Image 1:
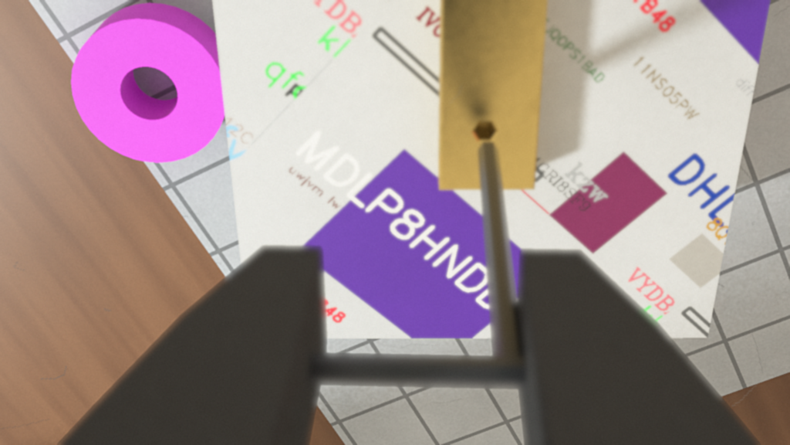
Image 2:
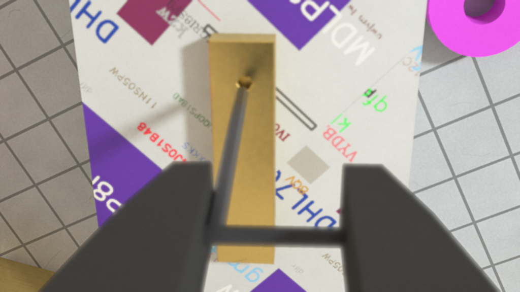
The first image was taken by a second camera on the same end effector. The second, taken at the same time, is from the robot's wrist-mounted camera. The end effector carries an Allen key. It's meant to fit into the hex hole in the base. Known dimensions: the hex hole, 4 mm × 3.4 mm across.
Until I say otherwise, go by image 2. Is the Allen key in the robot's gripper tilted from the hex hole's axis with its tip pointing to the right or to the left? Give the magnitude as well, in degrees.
3 degrees left
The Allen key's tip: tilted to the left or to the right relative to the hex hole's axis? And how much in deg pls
3 degrees left
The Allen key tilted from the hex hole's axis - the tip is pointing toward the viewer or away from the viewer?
Toward
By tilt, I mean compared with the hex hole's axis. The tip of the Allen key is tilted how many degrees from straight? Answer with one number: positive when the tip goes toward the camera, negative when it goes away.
+2°
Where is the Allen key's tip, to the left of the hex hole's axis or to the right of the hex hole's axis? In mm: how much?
0 mm
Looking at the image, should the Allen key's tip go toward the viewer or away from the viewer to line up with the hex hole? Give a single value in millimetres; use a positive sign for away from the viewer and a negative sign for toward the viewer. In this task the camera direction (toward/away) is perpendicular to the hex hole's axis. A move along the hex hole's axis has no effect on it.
0
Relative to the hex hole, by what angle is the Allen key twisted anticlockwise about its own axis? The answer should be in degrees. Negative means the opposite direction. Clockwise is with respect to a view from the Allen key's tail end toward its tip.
0
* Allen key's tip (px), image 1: [487, 149]
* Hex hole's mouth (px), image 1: [485, 131]
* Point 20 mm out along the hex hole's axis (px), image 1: [494, 186]
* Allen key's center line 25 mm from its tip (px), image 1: [494, 217]
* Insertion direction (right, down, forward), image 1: [0.01, -0.50, 0.87]
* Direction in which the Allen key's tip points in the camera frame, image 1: [0.05, -0.45, 0.89]
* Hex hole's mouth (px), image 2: [244, 83]
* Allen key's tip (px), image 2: [241, 92]
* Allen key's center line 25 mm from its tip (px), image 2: [233, 136]
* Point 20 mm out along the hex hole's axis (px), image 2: [235, 111]
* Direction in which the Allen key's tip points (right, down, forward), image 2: [0.05, -0.45, 0.89]
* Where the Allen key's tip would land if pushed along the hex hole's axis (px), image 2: [244, 83]
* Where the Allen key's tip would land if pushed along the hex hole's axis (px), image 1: [485, 132]
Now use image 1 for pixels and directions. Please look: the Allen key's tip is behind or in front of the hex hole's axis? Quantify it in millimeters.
0 mm
